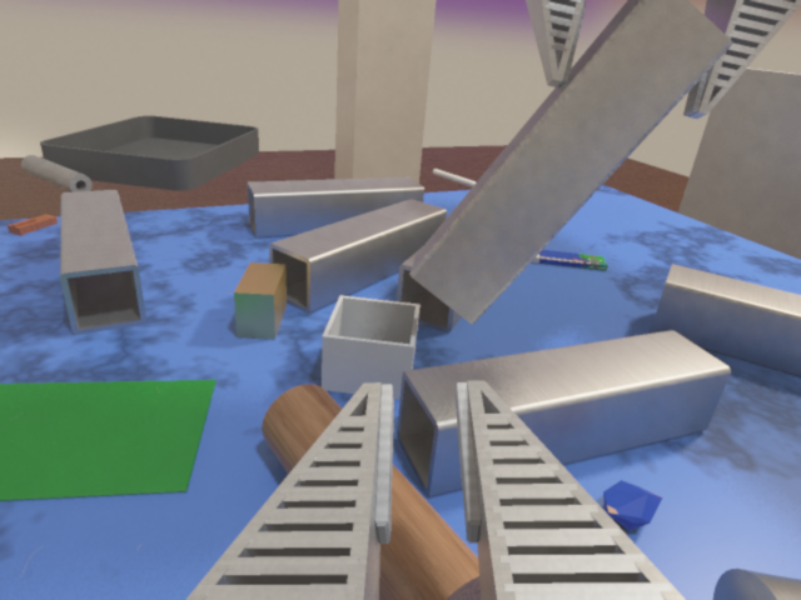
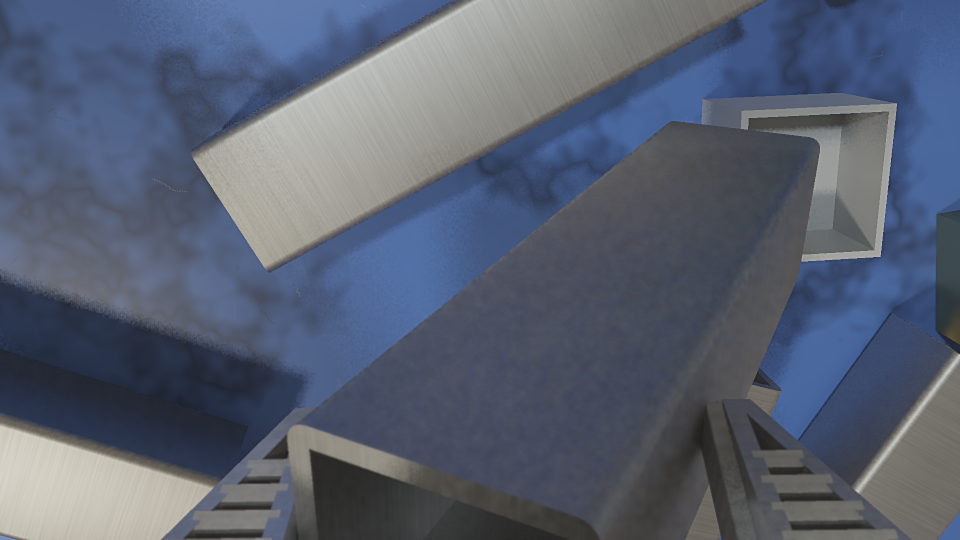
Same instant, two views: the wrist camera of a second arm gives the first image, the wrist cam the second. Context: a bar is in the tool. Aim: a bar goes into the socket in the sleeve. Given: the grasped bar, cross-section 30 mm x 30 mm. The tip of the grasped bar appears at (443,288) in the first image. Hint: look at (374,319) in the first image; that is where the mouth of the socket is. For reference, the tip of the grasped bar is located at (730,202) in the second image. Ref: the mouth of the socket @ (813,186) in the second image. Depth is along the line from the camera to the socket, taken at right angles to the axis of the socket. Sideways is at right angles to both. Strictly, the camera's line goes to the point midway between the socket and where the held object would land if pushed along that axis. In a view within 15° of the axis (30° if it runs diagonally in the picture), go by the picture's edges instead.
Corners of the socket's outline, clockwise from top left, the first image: (343,297), (415,305), (410,344), (327,334)
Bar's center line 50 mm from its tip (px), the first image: (532,186)
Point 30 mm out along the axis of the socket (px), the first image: (378,251)
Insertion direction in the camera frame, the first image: [-0.07, 0.89, 0.45]
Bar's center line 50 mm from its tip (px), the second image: (657,301)
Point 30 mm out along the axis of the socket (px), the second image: (886,217)
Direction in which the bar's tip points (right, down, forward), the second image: [0.46, -0.37, 0.81]
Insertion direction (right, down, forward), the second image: [-0.09, -0.29, 0.95]
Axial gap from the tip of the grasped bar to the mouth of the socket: 0.0183 m
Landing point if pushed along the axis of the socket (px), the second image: (700,184)
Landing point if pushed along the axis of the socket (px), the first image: (438,328)
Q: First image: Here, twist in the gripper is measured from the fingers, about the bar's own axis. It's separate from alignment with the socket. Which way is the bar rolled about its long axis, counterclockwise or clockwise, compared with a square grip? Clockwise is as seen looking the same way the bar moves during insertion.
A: Clockwise
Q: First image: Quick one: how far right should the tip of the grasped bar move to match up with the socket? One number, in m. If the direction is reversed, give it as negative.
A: -0.0260
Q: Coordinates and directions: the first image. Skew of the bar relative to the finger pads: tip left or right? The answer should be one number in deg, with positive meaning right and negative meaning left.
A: -26
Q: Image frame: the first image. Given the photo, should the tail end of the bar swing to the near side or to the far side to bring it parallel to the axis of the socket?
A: Near side
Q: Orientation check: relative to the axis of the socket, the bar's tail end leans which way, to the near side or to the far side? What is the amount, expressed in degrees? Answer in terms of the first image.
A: Far side, 5°
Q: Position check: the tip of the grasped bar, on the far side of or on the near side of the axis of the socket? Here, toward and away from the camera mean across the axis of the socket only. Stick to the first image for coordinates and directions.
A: Near side
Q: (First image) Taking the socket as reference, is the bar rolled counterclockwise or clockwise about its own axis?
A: Clockwise
